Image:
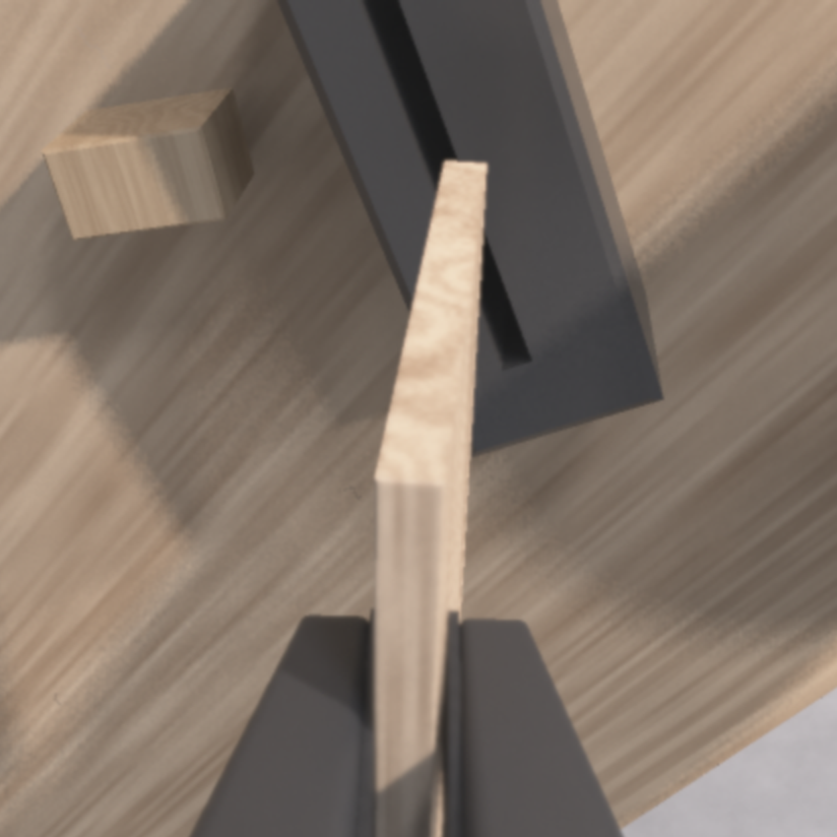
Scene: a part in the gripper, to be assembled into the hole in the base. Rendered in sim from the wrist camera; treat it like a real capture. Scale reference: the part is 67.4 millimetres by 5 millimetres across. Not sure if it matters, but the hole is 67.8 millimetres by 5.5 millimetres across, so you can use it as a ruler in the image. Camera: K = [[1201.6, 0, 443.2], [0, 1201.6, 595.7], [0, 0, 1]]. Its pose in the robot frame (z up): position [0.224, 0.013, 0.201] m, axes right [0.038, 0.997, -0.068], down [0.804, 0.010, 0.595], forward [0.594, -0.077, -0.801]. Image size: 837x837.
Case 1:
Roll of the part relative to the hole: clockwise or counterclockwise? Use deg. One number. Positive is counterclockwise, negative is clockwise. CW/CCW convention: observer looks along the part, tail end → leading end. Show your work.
Across its leading end, its midline runs from (435, 411) to (472, 413)
Matched to the hole, that would run from (437, 418) to (471, 407)
So it's rolled about 23° clockwise
So: -23
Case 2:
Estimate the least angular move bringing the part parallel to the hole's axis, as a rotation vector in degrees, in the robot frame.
[0, 0, 0]
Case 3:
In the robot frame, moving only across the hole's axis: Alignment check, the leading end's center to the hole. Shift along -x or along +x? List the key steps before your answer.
Move right ≈ -7.1 mm, along [0.19, 0.98, 0.00]
Move to the far side ≈ -19.5 mm, along [0.98, -0.19, 0.00]
x: -7.1 × 0.19 + -19.5 × 0.98 = -20.5 mm
So: -x
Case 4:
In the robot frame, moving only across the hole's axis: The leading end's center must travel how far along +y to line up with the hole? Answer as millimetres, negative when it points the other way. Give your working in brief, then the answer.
Move right ≈ -7.1 mm, along [0.19, 0.98, 0.00]
Move to the far side ≈ -19.5 mm, along [0.98, -0.19, 0.00]
y: -7.1 × 0.98 + -19.5 × -0.19 = -3.3 mm
So: -3.3
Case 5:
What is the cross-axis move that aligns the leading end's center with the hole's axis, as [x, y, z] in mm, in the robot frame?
[-20.4, -3.2, 0.0]
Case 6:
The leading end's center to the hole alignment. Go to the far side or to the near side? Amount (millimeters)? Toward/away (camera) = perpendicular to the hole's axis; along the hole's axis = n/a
19.5 mm to the near side
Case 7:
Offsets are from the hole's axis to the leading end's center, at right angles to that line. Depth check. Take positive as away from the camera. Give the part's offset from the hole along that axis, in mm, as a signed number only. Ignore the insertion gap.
+19.5
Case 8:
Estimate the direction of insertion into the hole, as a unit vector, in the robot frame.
[0.00, 0.00, -1.00]
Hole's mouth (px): (444, 173)
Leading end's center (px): (454, 412)
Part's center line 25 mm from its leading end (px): (441, 511)
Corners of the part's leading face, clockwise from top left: (445, 160), (486, 163), (461, 609), (428, 607)
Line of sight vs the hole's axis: 18°
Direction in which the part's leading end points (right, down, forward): [0.07, -0.59, 0.80]
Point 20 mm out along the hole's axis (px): (434, 218)
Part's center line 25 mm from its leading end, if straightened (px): (441, 511)
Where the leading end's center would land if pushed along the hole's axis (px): (468, 300)
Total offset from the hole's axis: 20.7 mm
